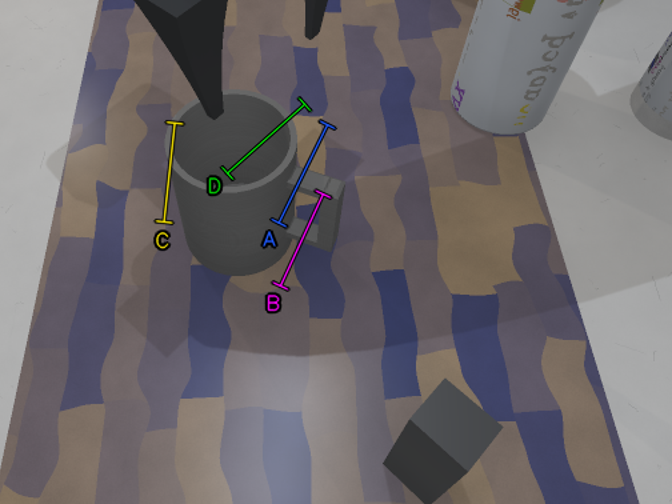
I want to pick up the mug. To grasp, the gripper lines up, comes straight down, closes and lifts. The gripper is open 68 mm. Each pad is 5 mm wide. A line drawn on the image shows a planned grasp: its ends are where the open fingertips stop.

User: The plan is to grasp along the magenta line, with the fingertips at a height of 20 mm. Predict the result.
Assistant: It's held firmly, and lifts cleanly.
